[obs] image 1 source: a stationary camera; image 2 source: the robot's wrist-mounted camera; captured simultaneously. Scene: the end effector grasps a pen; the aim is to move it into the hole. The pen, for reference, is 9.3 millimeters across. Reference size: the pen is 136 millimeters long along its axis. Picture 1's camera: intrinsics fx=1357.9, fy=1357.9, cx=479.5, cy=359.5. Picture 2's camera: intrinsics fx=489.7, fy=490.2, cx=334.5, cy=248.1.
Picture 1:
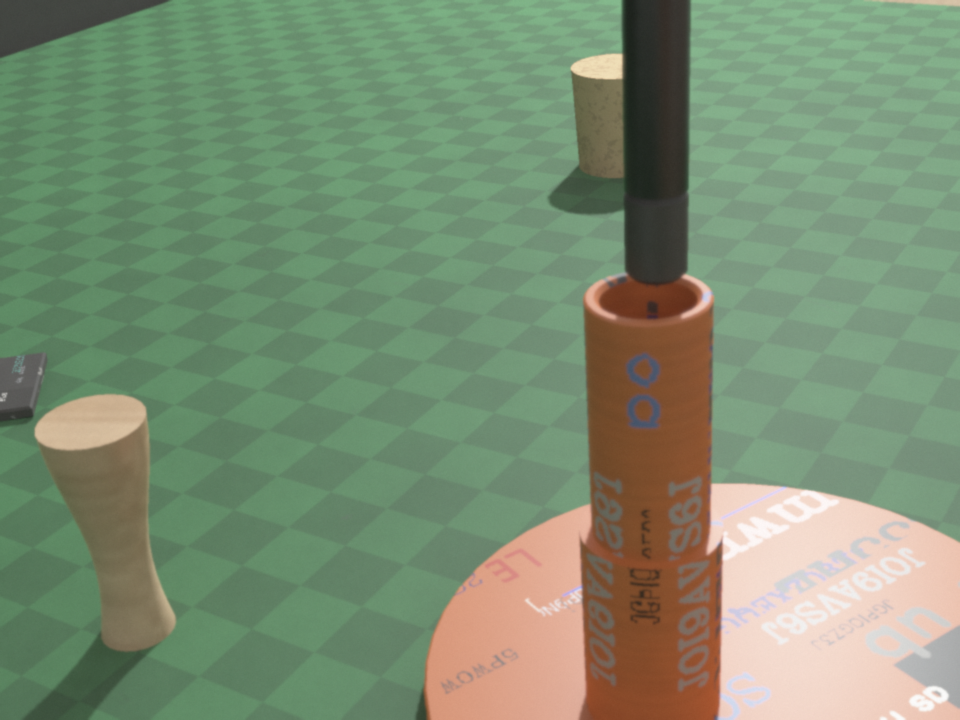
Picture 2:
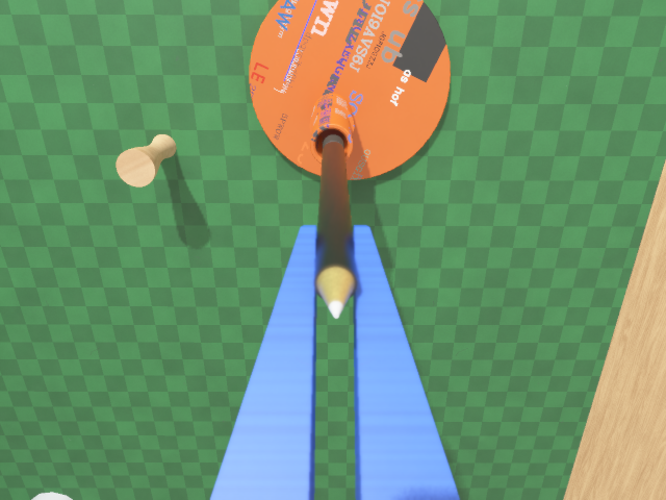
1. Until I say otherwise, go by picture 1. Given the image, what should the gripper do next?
It's lined up and straight, so guide it straight in.
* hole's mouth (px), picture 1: (648, 295)
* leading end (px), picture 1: (656, 275)
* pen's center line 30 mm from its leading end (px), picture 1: (656, 75)
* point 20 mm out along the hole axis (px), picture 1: (646, 167)
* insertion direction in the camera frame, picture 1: [0.07, 0.88, 0.46]
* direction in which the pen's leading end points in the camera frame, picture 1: [0.06, 0.89, 0.46]
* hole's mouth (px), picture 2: (331, 145)
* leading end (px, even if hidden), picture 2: (333, 144)
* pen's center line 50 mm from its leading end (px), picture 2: (333, 178)
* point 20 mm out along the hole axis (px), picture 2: (331, 157)
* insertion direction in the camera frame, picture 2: [0.00, -0.43, 0.90]
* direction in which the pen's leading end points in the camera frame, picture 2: [-0.01, -0.43, 0.90]
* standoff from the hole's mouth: 3 mm
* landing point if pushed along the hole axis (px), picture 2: (333, 143)
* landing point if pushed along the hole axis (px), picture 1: (656, 293)
